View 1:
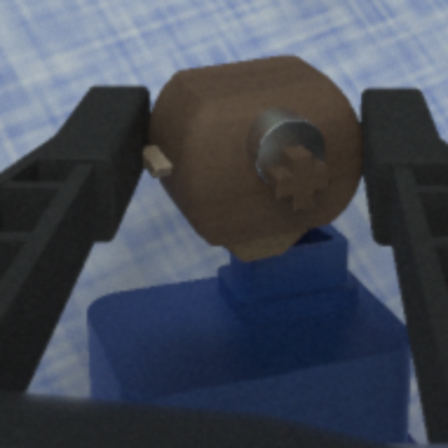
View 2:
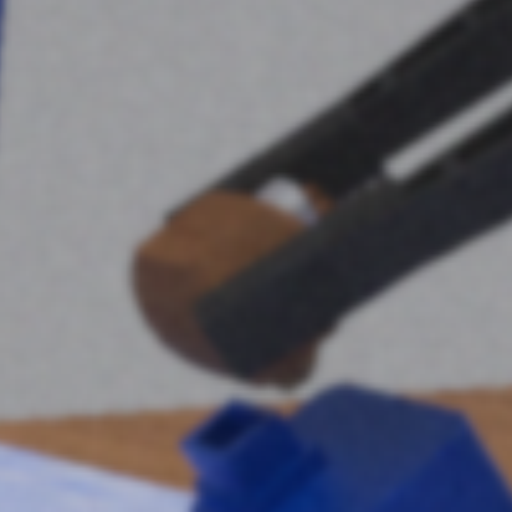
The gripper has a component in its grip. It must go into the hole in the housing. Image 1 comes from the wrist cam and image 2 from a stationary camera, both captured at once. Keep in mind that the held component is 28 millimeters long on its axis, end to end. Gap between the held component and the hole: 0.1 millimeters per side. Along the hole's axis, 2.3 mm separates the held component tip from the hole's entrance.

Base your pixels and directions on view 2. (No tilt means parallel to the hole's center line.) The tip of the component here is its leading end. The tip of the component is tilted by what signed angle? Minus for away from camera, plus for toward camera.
-2.4°
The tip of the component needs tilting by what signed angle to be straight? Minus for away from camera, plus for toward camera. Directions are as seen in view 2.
+2.4°
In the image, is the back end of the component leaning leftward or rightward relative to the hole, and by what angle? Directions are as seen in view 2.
Rightward, 2.9°
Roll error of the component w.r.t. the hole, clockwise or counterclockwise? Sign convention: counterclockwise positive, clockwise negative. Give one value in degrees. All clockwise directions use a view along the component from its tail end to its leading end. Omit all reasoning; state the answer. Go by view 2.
+1.0
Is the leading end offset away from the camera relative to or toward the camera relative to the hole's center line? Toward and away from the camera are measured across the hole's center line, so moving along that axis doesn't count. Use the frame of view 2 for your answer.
toward
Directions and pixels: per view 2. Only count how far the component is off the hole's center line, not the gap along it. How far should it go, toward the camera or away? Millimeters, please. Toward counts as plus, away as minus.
-5 mm
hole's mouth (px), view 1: (288, 235)
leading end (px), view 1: (258, 252)
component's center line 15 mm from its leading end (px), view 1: (255, 160)
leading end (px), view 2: (291, 383)
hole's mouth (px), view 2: (227, 428)
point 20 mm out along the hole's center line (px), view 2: (155, 322)
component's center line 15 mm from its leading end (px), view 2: (243, 300)
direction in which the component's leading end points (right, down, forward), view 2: [0.46, 0.73, 0.50]
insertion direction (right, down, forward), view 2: [0.51, 0.72, 0.46]
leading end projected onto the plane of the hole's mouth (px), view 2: (299, 395)
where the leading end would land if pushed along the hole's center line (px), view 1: (258, 266)
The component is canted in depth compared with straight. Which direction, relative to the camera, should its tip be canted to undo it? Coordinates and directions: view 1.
Toward the camera
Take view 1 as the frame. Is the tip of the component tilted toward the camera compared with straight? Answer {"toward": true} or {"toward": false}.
{"toward": false}
